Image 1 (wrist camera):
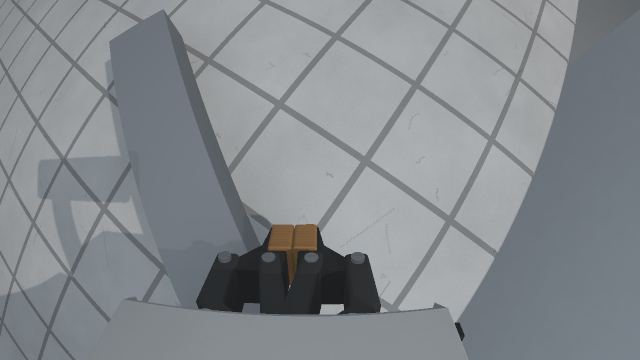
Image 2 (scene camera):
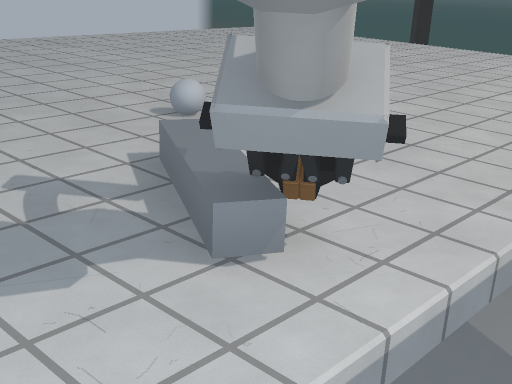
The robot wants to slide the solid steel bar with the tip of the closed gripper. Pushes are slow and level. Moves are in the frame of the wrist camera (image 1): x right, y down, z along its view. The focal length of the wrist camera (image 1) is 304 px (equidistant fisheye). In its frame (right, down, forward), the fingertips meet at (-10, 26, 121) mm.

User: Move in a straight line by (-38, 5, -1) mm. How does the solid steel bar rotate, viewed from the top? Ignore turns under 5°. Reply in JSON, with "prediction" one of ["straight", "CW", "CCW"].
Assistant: {"prediction": "CW"}

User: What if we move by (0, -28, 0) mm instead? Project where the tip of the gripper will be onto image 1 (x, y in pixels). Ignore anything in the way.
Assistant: (295, 174)

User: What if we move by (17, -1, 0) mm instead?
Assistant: (338, 241)
